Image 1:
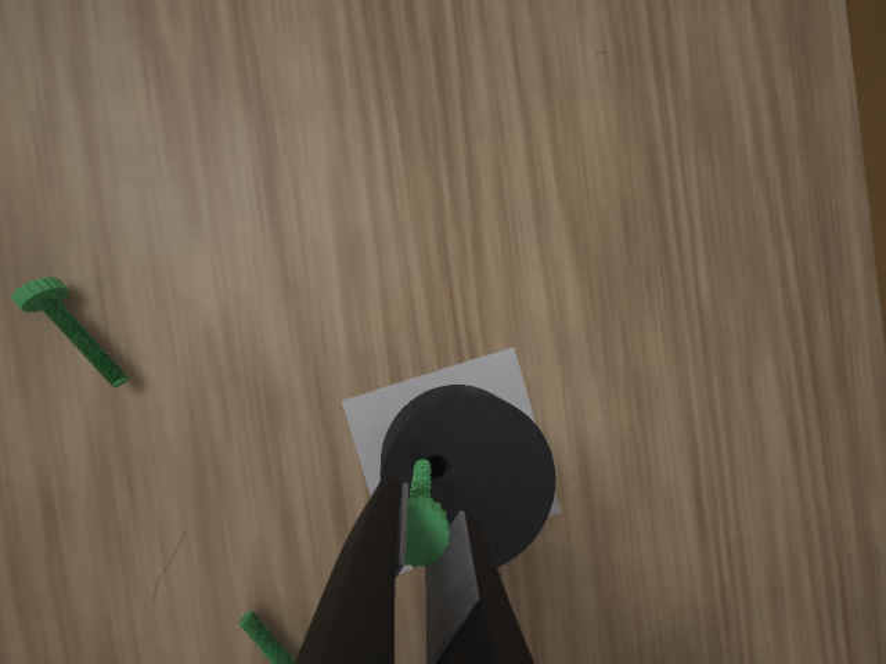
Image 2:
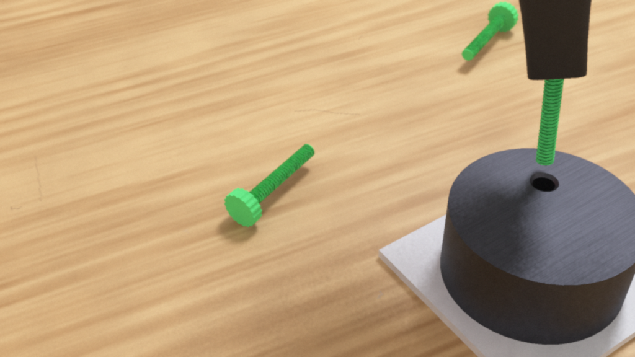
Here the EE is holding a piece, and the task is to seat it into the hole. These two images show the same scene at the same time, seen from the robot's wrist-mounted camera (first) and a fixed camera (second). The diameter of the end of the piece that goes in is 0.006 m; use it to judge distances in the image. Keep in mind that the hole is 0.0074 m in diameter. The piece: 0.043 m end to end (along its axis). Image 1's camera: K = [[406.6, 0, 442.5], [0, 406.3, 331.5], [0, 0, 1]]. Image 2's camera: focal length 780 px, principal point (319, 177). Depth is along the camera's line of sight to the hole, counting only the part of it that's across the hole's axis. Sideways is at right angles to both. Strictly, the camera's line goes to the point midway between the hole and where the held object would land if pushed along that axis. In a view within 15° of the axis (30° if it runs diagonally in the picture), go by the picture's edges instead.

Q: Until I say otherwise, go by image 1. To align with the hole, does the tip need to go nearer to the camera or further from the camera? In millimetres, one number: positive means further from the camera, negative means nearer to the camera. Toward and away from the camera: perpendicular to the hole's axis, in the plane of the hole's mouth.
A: 4

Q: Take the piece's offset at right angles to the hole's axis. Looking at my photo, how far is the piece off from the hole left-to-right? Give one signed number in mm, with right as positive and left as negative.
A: -4 mm
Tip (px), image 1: (422, 467)
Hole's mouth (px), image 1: (436, 468)
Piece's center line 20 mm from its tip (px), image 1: (420, 492)
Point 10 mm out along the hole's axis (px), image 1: (440, 478)
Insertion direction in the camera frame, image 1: [-0.15, 0.00, 0.99]
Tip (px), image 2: (544, 161)
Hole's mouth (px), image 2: (544, 182)
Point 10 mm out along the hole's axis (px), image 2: (549, 159)
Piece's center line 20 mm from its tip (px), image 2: (550, 109)
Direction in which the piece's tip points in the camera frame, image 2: [0.07, 0.81, 0.58]
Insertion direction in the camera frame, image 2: [0.01, 0.74, 0.67]
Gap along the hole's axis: 5 mm
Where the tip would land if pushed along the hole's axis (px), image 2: (542, 171)
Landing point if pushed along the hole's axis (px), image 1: (421, 463)

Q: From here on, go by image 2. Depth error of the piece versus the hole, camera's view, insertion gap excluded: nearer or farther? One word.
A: farther

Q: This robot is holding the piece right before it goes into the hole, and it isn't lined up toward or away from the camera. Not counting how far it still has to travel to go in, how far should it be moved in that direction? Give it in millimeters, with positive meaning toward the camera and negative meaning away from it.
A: +5 mm
